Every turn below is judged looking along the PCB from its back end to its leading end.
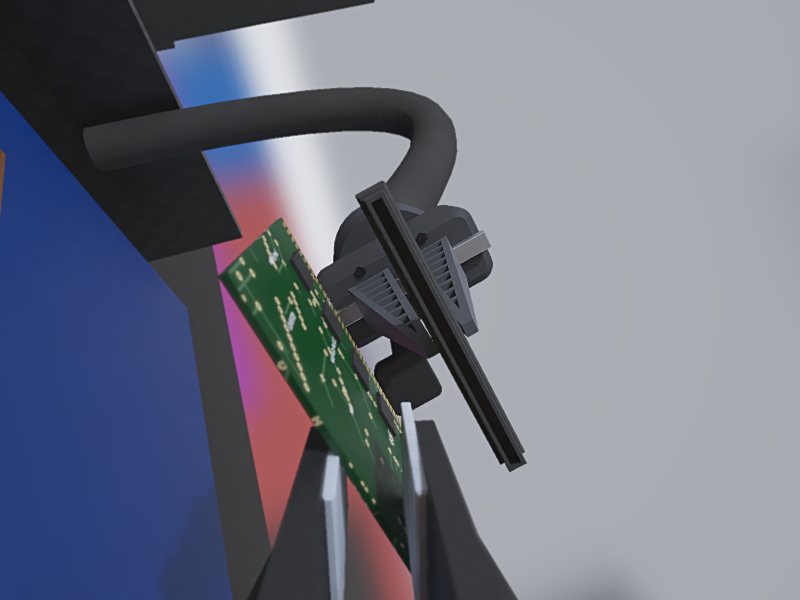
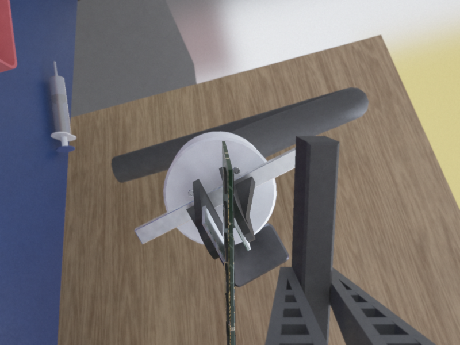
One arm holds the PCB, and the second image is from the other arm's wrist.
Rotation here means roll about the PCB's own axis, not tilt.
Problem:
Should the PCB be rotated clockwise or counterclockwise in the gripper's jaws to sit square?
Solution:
Clockwise

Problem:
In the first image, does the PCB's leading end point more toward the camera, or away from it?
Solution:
Away

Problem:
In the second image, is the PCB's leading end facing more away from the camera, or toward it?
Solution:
Toward
